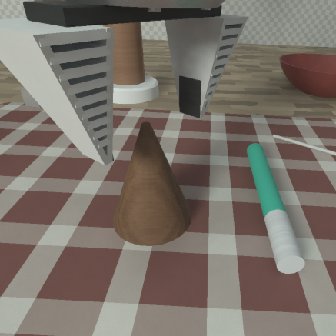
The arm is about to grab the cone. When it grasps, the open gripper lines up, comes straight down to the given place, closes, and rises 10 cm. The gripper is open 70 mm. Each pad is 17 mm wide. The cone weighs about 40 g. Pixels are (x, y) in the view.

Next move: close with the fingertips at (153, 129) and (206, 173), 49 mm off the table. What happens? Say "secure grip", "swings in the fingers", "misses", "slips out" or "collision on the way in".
misses
